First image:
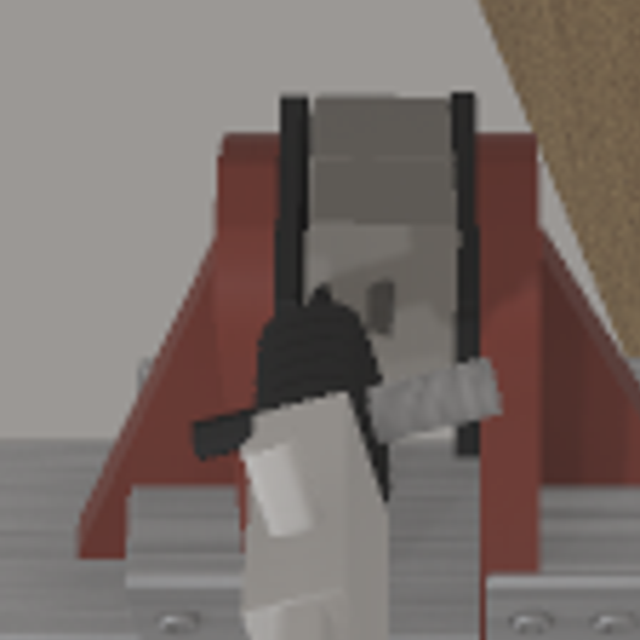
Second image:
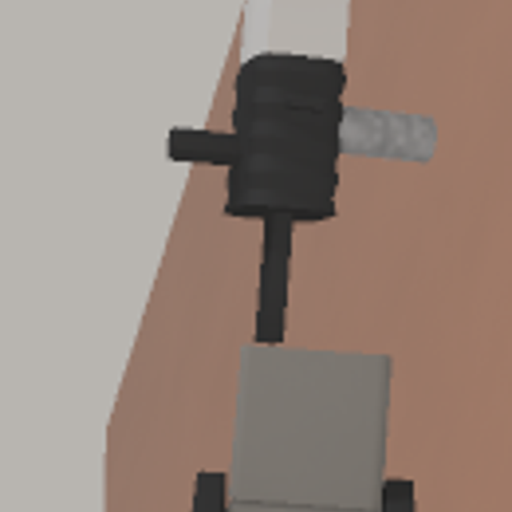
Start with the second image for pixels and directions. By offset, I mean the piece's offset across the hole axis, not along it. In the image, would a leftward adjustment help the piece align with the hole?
No
